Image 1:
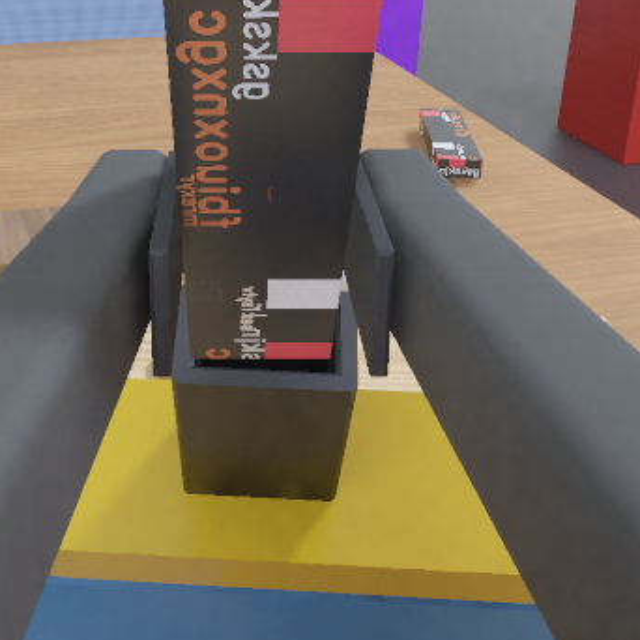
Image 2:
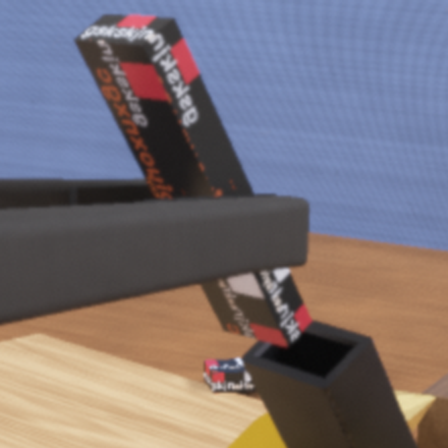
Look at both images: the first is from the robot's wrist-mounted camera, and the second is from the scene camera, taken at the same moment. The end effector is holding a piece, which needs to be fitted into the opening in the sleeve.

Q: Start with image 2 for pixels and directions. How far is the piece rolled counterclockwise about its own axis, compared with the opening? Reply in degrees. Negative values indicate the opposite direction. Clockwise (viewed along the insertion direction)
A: 3
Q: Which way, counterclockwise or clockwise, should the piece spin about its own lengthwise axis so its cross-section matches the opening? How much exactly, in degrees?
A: clockwise, 3 degrees
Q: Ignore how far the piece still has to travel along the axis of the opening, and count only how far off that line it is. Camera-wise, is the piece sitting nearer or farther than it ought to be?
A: nearer
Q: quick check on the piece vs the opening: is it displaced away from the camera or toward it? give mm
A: toward the camera, 2 mm
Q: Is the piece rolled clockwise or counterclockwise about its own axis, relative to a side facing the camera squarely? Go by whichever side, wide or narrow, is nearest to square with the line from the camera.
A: counterclockwise
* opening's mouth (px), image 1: (265, 335)
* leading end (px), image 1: (259, 331)
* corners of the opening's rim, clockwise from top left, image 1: (198, 302), (335, 308), (336, 370), (193, 364)
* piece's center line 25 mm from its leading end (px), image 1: (262, 240)
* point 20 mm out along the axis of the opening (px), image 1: (268, 271)
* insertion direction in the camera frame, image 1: [0.01, 0.59, 0.81]
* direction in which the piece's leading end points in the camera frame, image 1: [0.01, 0.59, 0.81]
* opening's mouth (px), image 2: (305, 349)
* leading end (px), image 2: (267, 326)
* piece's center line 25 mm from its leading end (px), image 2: (227, 243)
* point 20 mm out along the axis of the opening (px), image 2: (276, 286)
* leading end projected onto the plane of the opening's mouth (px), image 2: (286, 364)
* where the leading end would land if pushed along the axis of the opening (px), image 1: (258, 368)
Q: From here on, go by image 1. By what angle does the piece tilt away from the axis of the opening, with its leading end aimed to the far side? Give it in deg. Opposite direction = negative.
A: 0
